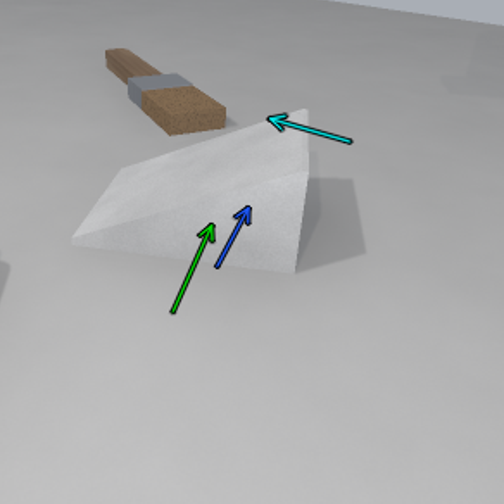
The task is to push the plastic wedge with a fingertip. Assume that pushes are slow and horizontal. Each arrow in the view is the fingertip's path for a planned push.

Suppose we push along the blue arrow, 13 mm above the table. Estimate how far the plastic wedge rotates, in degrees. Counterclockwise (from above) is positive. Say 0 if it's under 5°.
8

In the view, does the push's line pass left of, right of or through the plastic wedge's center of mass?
Right of it

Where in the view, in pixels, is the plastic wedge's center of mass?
(224, 190)

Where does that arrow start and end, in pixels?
From (217, 266) to (248, 208)
